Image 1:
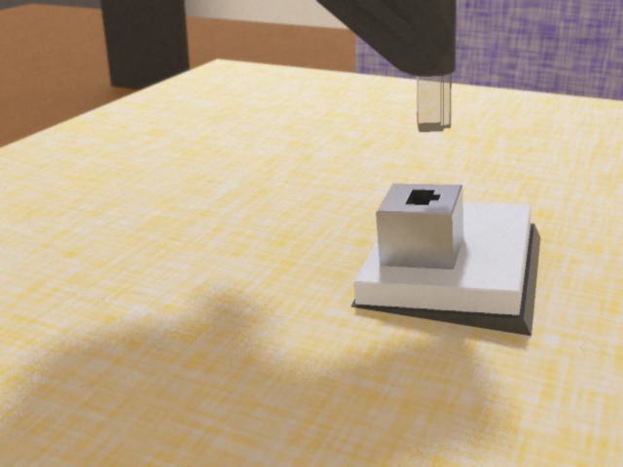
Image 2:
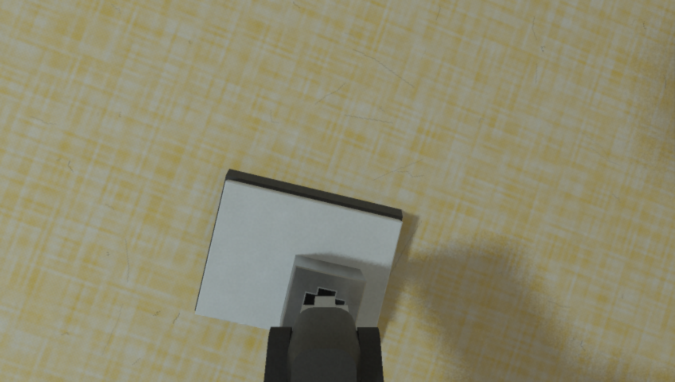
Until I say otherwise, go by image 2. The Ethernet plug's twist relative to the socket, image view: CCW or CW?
CCW
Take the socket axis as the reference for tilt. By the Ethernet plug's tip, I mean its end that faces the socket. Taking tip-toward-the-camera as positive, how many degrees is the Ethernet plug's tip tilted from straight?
-3 degrees
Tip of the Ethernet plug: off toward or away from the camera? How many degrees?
Away, 3°
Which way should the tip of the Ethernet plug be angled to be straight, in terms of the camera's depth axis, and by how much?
Toward the camera, 3°
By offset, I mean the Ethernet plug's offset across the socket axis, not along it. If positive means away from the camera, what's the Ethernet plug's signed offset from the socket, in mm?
-3 mm
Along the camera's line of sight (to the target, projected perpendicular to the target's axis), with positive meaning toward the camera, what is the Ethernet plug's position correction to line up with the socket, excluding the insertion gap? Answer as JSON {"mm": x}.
{"mm": -3}
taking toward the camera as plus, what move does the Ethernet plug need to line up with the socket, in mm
-3 mm
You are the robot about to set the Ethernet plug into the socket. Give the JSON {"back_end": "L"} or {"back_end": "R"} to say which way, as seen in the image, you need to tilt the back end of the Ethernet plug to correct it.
{"back_end": "R"}
